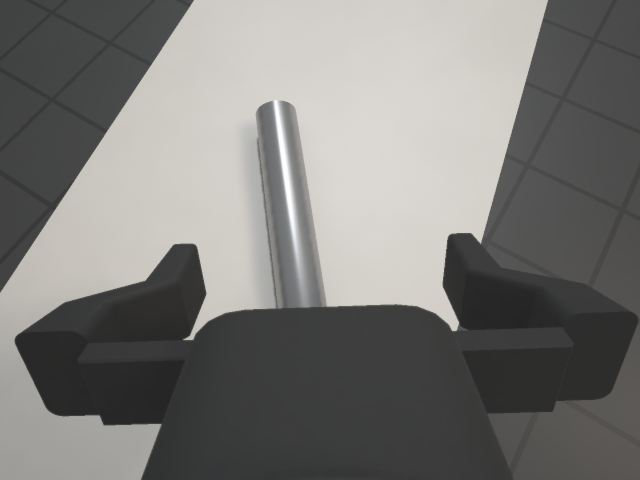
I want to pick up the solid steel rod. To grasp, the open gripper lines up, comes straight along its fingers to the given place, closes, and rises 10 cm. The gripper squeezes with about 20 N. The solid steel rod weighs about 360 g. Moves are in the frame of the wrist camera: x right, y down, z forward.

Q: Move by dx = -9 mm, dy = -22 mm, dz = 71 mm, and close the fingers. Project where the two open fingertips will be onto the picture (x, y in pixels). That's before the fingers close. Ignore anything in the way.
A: (223, 213) and (382, 207)

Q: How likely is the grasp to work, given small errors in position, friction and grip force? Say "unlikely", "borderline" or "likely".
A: borderline

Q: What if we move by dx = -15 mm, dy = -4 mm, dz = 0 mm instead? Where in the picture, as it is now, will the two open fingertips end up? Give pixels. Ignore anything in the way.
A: (153, 258) and (396, 249)
